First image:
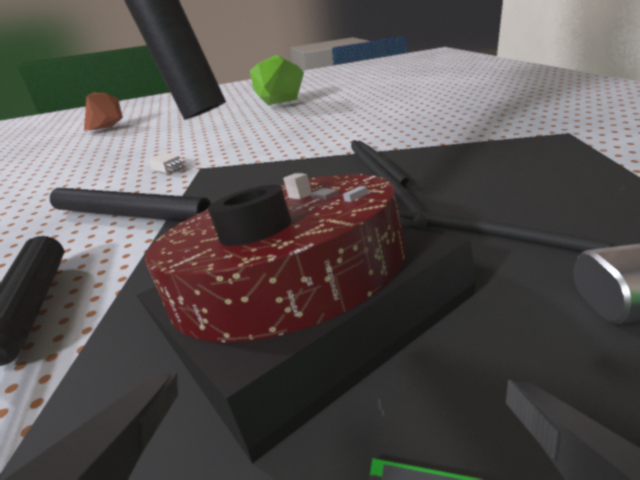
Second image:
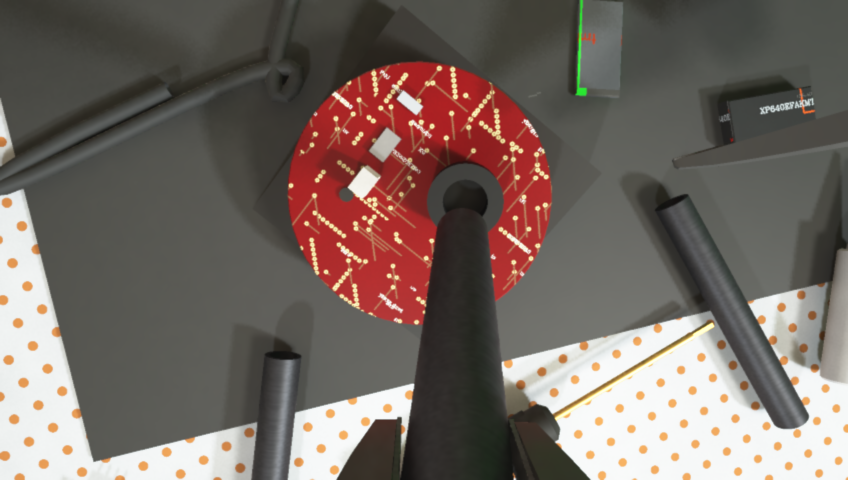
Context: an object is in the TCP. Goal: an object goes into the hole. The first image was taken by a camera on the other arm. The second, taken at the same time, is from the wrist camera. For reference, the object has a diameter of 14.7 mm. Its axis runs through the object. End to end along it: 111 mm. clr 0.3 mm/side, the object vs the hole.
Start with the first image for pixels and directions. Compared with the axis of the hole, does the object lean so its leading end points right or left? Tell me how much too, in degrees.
8° right
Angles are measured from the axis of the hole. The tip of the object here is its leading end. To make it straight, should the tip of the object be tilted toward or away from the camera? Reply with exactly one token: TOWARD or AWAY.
AWAY
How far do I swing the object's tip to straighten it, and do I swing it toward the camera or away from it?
5°, away from the camera
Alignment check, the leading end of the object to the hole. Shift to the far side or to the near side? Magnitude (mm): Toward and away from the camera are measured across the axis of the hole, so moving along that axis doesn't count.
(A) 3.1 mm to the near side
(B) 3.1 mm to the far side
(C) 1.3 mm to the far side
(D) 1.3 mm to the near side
A
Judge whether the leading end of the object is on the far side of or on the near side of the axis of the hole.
Far side
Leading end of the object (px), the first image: (205, 110)
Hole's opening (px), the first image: (244, 197)
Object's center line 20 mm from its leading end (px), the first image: (175, 47)
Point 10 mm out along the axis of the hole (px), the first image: (235, 168)
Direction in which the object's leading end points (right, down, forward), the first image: [0.39, 0.88, 0.29]
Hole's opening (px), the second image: (465, 202)
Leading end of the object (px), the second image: (462, 232)
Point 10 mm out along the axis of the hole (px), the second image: (465, 206)
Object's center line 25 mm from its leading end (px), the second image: (461, 268)
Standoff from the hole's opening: 29.9 mm
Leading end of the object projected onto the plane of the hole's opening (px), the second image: (462, 215)
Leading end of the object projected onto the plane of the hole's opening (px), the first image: (234, 198)
